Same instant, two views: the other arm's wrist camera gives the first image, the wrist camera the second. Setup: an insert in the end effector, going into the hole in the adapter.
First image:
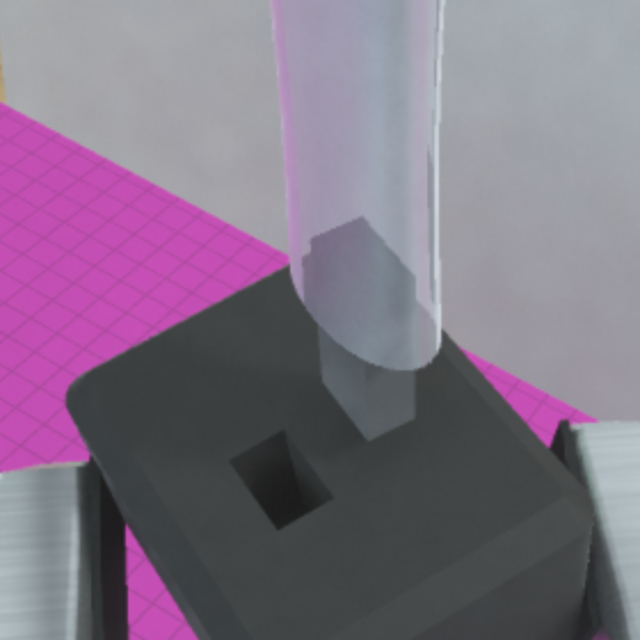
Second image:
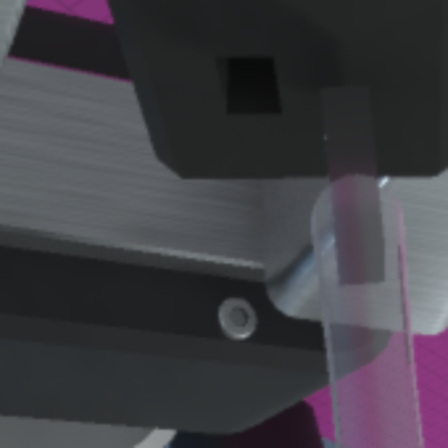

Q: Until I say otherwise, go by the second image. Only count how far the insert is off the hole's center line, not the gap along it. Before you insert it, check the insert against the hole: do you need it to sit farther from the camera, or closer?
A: Farther

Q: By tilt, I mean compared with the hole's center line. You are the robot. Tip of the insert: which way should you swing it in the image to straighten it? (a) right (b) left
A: a

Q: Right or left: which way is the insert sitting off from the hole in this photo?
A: right

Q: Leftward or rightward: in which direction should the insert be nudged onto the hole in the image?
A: Leftward

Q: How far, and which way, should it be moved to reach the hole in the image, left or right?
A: 7 mm left
